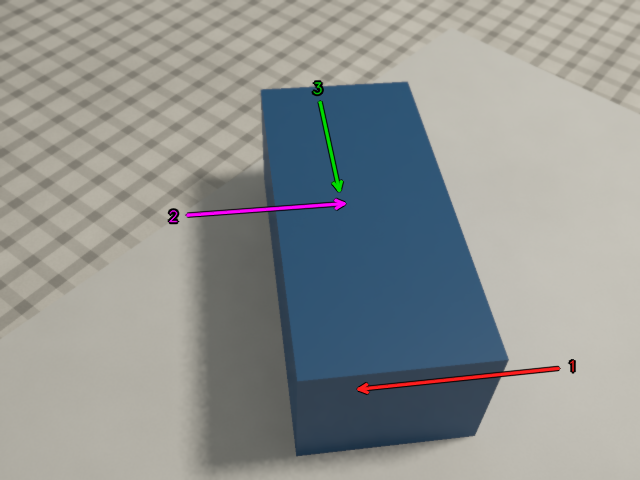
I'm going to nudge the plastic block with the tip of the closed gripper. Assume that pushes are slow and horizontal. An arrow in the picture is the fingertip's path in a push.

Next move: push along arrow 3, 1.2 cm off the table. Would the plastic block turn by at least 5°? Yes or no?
No

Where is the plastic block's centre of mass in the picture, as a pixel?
(358, 247)
